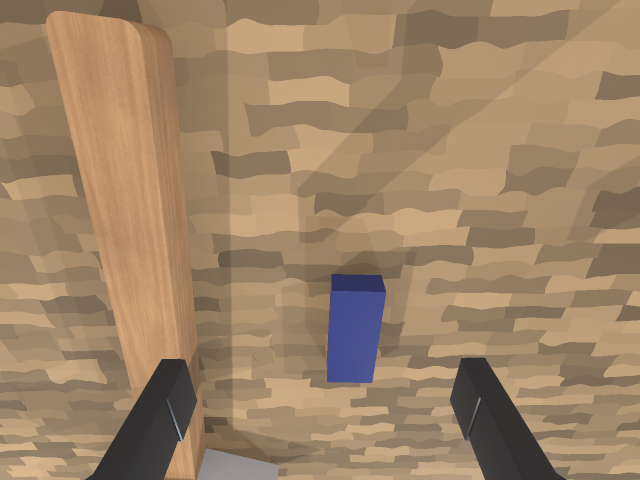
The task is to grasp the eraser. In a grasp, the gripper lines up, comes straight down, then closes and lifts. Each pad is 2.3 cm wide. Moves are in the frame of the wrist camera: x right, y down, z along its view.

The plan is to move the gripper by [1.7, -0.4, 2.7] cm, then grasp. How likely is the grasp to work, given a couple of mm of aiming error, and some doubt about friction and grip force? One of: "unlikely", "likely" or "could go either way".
unlikely

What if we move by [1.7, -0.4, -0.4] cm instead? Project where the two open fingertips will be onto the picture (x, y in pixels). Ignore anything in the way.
[235, 373] and [507, 372]

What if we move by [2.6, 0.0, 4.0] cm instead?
[275, 346] and [474, 345]

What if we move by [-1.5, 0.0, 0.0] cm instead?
[152, 380] and [415, 379]
